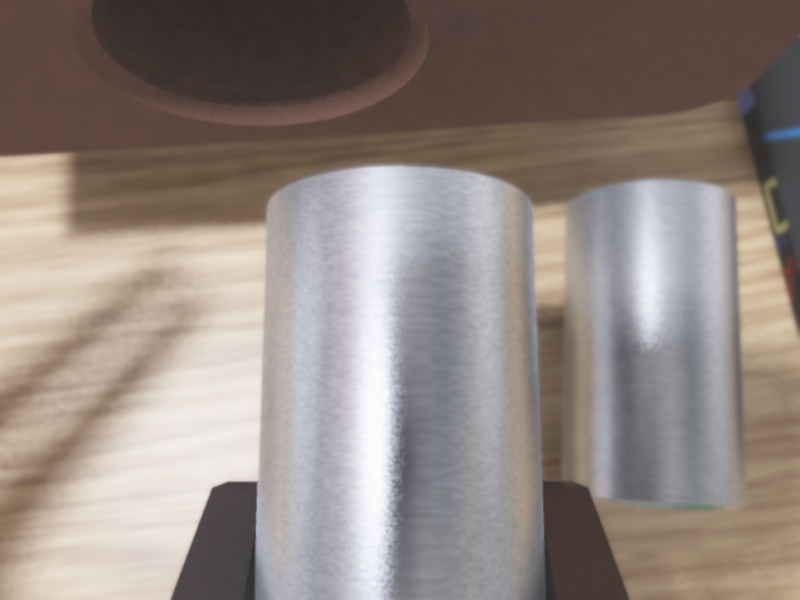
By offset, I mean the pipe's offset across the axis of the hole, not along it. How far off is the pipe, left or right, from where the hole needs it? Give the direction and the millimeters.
15.9 mm right

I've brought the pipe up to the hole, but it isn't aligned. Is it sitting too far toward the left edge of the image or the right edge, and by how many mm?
The right edge, 15.9 mm

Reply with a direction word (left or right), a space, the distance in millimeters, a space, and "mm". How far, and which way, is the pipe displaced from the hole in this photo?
right 15.9 mm

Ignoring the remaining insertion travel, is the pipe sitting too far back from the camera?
Yes.

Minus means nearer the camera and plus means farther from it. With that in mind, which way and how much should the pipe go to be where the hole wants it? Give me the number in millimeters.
-4.1 mm

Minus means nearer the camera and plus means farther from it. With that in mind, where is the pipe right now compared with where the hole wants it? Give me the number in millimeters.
+4.1 mm

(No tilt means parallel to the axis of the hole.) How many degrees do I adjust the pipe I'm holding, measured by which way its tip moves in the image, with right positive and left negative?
-3.9°
